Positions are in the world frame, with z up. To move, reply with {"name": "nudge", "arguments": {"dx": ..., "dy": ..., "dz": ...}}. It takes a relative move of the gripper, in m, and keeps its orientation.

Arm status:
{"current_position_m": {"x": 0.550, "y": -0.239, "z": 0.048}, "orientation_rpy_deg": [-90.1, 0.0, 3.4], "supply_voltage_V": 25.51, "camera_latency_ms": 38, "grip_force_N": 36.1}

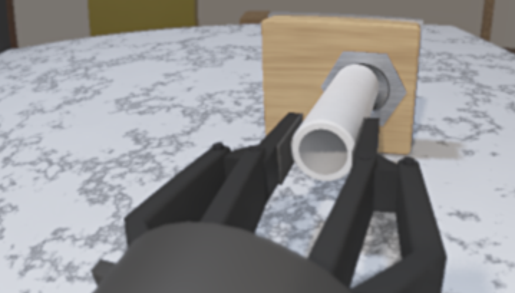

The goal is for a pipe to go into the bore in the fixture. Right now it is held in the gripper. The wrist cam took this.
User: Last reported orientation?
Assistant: [-90.1, 0.0, 3.4]

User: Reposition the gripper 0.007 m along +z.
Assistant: {"name": "nudge", "arguments": {"dx": 0.000, "dy": 0.000, "dz": 0.007}}
